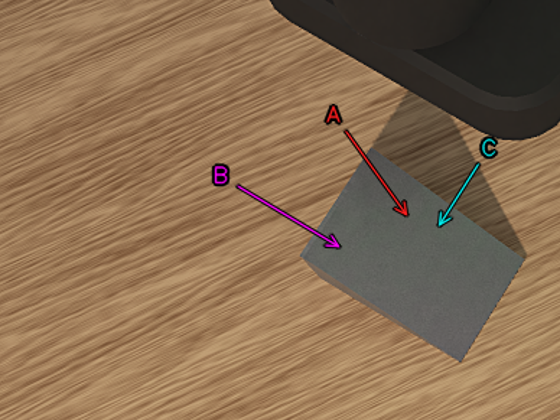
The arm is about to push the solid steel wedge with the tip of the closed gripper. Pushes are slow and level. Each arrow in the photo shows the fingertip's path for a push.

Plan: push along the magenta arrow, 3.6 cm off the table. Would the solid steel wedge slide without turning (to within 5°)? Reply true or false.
false

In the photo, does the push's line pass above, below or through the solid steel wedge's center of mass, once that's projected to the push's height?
Below it

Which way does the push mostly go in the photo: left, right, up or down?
right

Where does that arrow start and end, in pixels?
From [238, 186] to [338, 246]
